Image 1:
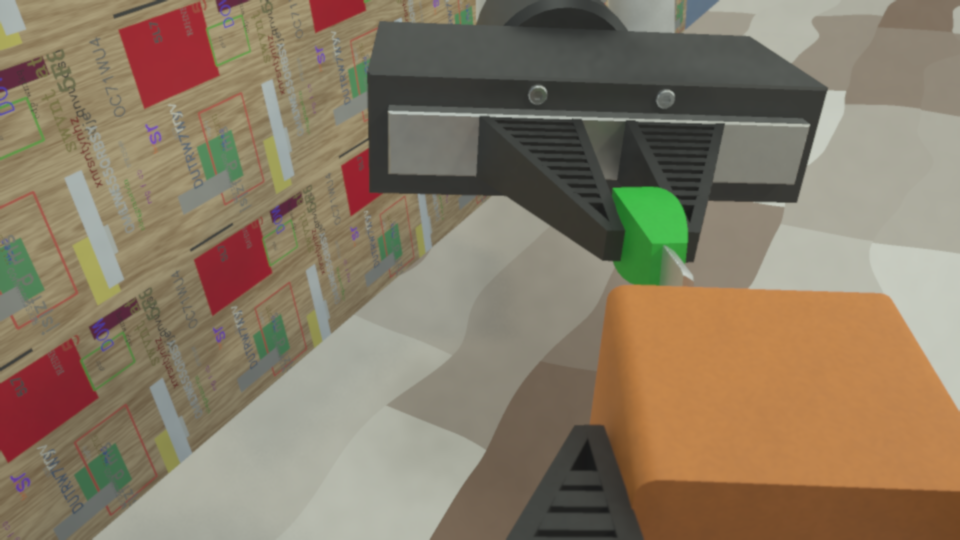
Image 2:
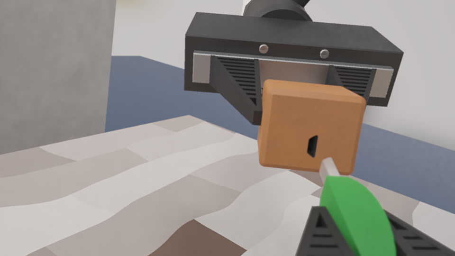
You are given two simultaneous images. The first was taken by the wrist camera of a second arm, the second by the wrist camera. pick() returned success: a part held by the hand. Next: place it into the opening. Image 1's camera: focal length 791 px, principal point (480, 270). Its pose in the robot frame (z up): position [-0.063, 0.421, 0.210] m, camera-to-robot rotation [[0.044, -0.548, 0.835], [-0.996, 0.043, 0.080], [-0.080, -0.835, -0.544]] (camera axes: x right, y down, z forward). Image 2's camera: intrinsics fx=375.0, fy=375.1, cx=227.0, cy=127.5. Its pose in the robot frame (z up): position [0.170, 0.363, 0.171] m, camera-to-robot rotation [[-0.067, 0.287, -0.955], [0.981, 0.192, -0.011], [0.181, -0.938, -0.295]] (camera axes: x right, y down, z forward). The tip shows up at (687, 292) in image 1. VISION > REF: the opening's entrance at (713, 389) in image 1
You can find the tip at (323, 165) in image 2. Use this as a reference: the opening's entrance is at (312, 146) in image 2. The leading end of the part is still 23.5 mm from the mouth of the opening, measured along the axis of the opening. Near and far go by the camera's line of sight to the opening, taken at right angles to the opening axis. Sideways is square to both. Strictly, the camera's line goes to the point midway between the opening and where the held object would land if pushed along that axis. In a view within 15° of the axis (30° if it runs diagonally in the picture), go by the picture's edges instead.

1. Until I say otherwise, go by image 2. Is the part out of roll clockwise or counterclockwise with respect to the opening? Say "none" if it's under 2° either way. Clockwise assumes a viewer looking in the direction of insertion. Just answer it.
none
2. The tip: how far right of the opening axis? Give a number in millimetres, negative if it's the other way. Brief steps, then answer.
Tip at (323, 165), opening at (312, 146)
Gap along the axis ≈ 23.5 mm
Pushed straight in, it lands at (312, 146)
Its miss has a component of 0.1 px right
Scale that way ≈ 2.58 px/mm
Offset = 0.1 / 2.58 = 0.0 mm
Answer: 0.0
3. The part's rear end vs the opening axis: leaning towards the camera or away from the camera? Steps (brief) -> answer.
If it were straight, the part would be seen about 22° from end-on
It's seen about 36° from end-on
Its rear end leans 36 - 22 = 14° away from the camera, so its tip points towards the camera
Answer: Away
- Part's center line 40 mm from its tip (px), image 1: (633, 217)
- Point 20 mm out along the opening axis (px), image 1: (690, 305)
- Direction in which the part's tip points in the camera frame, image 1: [0.06, 0.39, -0.92]
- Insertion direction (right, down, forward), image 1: [-0.04, 0.60, -0.80]
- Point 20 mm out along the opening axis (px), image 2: (321, 162)
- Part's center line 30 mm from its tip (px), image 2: (351, 229)
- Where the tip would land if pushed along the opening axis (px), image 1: (713, 389)
